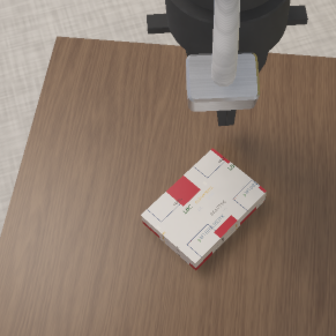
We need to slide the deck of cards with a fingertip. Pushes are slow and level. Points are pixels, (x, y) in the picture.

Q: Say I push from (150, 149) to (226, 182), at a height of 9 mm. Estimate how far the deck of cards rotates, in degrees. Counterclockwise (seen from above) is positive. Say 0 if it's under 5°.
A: -37
